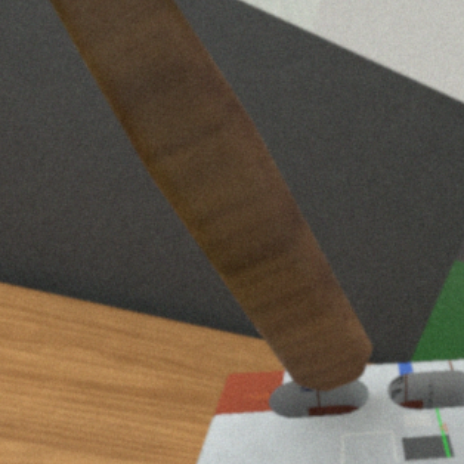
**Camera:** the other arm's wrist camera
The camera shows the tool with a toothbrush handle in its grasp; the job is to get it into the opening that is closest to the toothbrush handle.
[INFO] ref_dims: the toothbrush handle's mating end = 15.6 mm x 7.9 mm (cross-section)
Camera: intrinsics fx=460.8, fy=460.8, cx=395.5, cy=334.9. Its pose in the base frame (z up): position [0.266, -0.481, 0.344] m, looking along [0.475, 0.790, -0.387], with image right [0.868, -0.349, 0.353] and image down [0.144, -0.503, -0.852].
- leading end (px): (341,377)
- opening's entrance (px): (319,396)
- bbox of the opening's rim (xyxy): [269, 376, 368, 417]
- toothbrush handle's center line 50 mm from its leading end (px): (170,96)
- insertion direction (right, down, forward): [0.00, 0.84, 0.54]
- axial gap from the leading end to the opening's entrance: 0.59 cm
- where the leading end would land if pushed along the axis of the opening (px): (343,402)
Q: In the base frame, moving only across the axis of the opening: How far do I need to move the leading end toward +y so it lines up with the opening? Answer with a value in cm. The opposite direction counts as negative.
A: 0.33
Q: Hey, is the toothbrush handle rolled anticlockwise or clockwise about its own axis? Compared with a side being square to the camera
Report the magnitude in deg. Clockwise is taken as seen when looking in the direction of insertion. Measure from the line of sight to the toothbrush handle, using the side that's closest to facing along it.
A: clockwise, 18.1°
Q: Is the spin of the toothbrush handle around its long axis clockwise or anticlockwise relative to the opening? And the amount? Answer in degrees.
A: anticlockwise, 0.8°
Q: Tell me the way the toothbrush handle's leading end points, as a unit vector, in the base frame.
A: [0.69, -0.08, -0.72]
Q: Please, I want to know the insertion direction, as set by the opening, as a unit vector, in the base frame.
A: [0.38, 0.00, -0.92]
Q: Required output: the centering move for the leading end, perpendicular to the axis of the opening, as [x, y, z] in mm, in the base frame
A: [-3.6, 3.3, -1.5]
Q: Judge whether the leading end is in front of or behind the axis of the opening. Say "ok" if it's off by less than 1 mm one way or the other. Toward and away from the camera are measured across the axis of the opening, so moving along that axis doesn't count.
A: in front
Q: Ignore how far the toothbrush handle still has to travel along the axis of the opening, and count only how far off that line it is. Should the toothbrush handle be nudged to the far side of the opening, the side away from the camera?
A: Yes
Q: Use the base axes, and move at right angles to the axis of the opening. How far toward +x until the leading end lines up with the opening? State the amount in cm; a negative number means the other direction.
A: -0.36
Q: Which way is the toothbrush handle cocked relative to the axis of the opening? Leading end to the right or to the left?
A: right
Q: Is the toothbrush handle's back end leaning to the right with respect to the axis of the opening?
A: no
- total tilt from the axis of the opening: 21.4°
